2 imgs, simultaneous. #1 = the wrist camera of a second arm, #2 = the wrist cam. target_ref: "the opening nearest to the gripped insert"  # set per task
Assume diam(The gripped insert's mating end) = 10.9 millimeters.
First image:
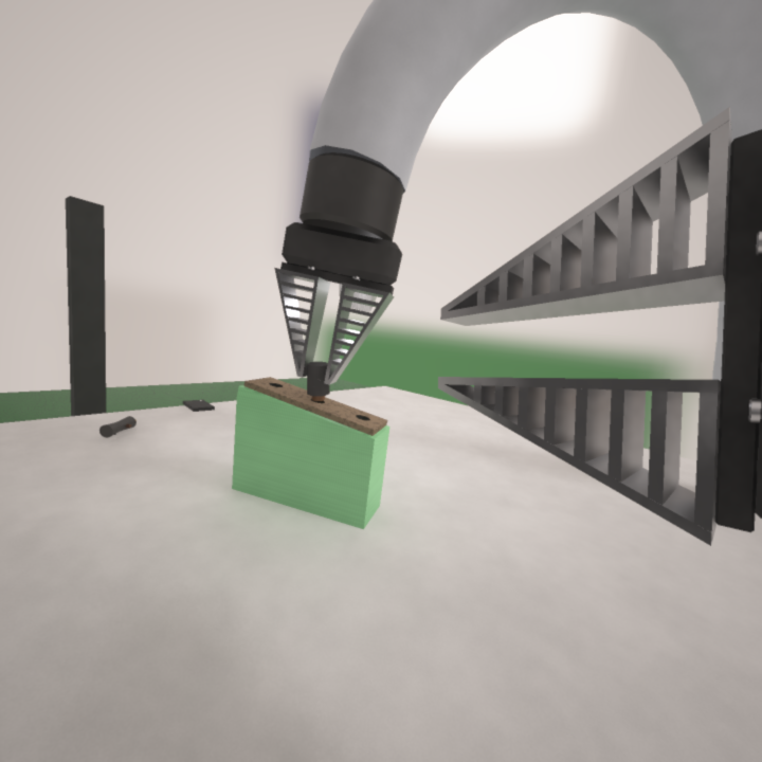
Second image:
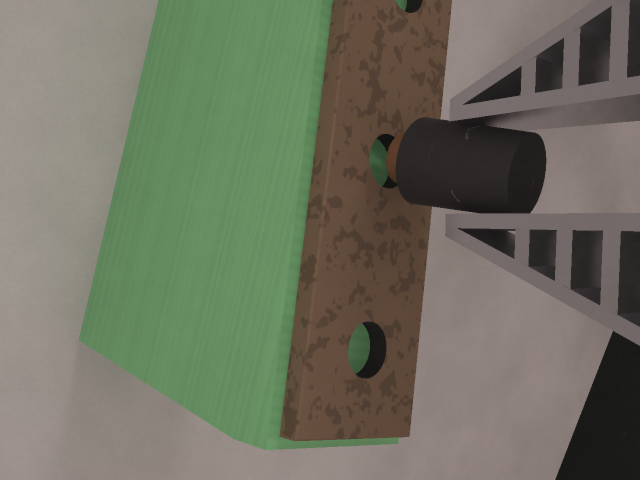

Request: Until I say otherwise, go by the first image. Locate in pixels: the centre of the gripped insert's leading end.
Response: (318, 399)
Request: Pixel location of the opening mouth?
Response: (317, 400)
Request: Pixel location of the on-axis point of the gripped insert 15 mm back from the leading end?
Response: (318, 381)
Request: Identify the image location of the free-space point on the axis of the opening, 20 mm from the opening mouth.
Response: (323, 377)
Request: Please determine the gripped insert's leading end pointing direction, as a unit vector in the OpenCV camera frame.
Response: [-0.04, 0.96, 0.28]
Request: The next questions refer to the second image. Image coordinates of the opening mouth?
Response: (388, 161)
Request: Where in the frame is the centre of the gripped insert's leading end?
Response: (400, 158)
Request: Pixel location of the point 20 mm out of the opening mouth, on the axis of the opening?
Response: (465, 151)
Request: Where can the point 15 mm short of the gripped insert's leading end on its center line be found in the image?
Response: (460, 166)
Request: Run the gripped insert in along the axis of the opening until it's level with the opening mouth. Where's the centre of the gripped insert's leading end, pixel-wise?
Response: (393, 159)
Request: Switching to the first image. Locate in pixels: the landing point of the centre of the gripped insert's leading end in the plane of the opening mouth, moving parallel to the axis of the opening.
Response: (317, 401)
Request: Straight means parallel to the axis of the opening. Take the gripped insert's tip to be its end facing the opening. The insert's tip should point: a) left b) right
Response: a
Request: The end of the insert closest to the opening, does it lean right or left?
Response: It leans right.
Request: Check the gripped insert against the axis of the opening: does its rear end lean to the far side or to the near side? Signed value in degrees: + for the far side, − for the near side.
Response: -3
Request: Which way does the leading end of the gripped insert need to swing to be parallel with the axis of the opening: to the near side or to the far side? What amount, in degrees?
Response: 3 degrees to the near side
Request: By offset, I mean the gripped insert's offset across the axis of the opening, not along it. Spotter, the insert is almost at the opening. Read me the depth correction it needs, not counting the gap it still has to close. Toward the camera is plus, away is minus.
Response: -1.7 mm
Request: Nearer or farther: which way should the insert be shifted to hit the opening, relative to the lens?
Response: Farther
